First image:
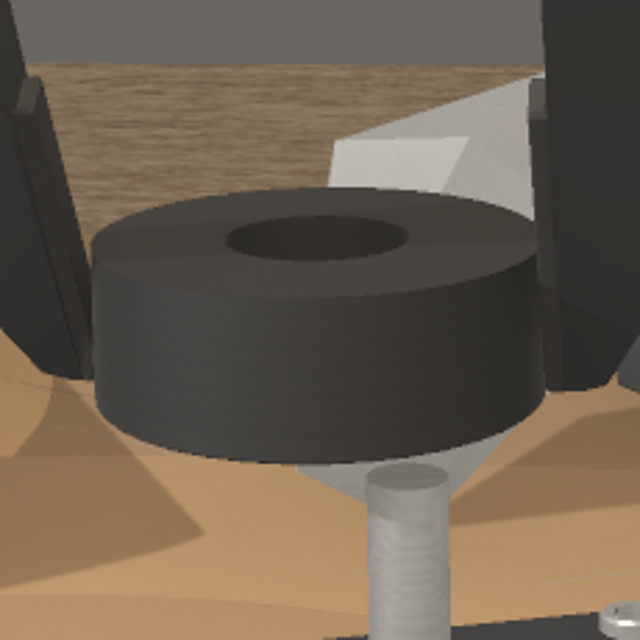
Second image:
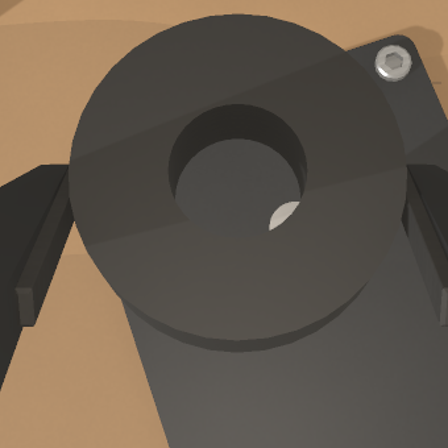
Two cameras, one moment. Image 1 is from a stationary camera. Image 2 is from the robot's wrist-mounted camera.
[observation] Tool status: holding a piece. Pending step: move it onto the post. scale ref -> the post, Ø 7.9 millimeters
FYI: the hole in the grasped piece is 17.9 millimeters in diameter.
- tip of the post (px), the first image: [407, 476]
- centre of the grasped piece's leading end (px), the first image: [320, 391]
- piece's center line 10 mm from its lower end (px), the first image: [317, 290]
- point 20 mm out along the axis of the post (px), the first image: [403, 271]
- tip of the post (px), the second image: [296, 227]
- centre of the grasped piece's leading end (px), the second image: [237, 198]
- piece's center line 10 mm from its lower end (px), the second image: [237, 180]
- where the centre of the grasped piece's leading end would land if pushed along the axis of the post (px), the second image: [238, 210]
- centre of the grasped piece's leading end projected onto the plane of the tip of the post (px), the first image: [321, 465]
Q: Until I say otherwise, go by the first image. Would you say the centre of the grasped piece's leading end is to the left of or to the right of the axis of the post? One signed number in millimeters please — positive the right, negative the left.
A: -8.2
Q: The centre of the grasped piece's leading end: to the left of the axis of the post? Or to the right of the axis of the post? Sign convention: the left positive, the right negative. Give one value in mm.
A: 8.2
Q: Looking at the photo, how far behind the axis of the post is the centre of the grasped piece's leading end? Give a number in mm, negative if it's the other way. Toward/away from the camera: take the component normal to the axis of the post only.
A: 3.6
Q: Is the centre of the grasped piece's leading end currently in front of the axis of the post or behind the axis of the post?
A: behind
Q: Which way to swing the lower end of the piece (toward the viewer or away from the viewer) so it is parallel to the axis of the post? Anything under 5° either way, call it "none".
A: none
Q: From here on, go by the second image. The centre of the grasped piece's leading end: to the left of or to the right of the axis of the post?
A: left
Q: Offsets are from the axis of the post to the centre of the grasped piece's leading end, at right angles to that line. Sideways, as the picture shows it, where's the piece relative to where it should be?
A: Too far left
